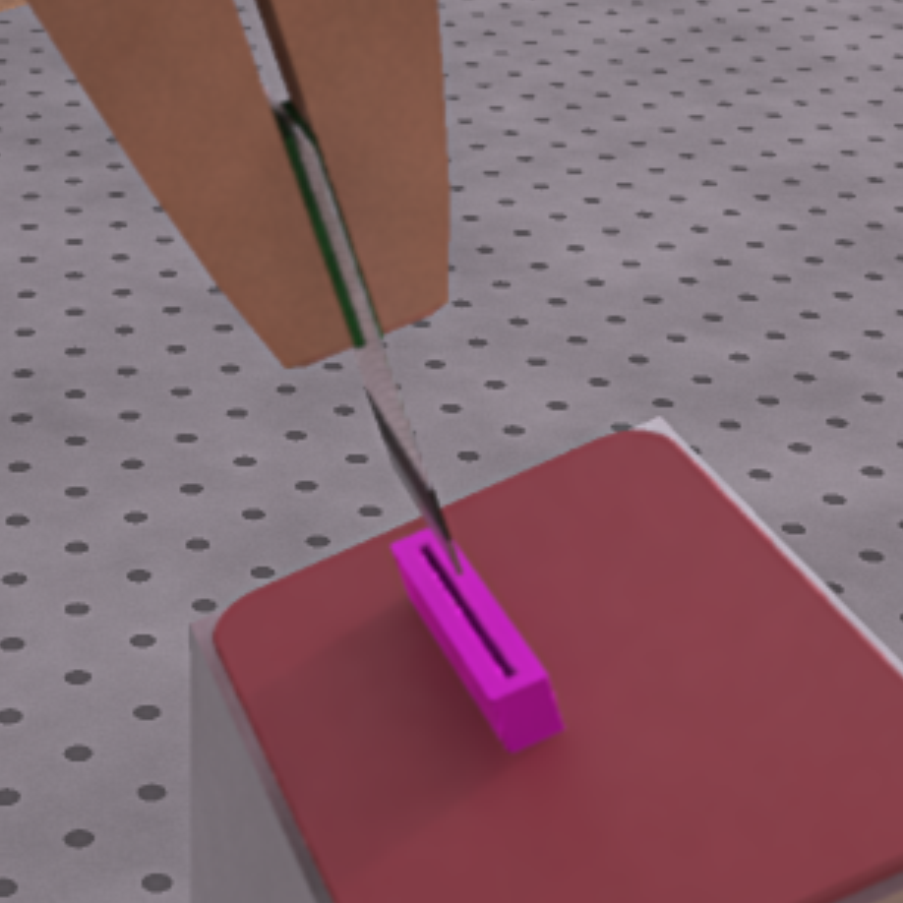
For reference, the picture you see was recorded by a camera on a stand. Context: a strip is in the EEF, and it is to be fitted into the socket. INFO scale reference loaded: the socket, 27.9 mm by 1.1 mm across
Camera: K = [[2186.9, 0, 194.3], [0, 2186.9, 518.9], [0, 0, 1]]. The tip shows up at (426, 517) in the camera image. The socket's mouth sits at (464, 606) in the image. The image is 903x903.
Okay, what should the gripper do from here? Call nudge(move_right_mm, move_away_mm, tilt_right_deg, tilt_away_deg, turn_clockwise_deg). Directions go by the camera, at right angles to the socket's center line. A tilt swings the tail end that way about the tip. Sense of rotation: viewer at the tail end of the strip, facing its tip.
nudge(0.7, 0.2, 0, -5, -3)
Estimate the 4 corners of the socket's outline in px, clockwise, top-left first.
(418, 547), (427, 543), (515, 672), (505, 676)
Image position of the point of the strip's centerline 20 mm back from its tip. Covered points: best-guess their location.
(367, 349)
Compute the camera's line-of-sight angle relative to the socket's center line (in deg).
54.5
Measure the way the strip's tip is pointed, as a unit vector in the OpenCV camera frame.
[0.34, 0.83, 0.44]
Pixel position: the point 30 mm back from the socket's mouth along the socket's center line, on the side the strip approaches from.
(382, 373)
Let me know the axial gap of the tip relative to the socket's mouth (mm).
12.4
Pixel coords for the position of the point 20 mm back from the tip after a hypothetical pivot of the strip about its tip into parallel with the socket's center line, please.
(369, 356)
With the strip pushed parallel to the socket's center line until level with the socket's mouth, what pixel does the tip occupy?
(458, 609)
